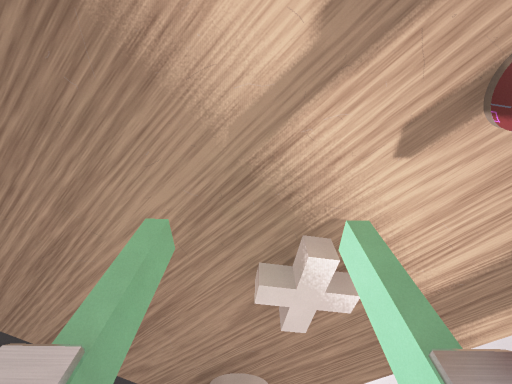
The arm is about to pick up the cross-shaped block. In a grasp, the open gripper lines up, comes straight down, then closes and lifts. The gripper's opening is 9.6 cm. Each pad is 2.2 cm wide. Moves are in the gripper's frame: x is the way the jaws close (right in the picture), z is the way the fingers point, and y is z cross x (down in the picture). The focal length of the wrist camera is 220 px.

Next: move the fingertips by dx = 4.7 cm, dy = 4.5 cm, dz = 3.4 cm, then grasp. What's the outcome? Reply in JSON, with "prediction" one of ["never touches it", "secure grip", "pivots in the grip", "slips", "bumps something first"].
{"prediction": "secure grip"}

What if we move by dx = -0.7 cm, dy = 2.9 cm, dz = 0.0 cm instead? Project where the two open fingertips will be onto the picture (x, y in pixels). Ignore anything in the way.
(170, 267) and (320, 269)

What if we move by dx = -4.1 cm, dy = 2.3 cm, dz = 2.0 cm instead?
(129, 239) and (266, 240)

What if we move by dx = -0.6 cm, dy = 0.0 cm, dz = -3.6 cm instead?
(132, 285) and (355, 287)

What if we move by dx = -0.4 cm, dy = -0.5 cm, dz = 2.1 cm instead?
(176, 205) and (324, 206)

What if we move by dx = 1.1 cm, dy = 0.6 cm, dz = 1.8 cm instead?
(200, 220) and (346, 221)

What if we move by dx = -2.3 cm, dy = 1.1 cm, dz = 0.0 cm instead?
(137, 246) and (298, 247)

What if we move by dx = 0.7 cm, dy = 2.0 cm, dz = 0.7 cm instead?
(193, 248) and (343, 250)
